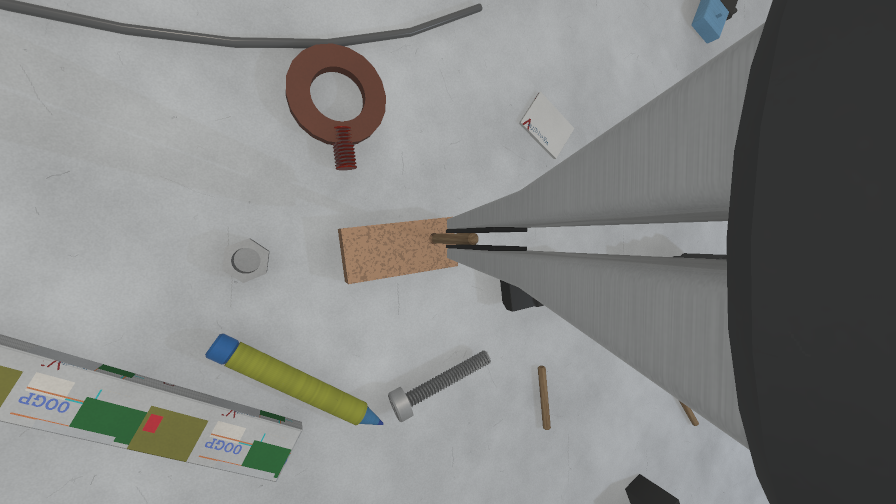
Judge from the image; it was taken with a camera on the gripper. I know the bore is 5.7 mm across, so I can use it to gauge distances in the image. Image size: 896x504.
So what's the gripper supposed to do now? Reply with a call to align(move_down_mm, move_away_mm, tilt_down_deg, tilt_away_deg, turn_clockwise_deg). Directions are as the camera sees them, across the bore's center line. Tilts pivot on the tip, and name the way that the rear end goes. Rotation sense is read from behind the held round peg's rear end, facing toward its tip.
align(0.0, 0.0, 0, 0, 0)
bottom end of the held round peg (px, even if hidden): [436, 238]
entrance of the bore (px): [434, 238]
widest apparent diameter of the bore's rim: 11 px
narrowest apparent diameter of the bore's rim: 11 px
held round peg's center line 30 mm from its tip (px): [463, 238]
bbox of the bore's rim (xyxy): [429, 232, 439, 244]
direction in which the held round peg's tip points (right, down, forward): [-0.41, -0.04, 0.91]
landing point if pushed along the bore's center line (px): [434, 238]
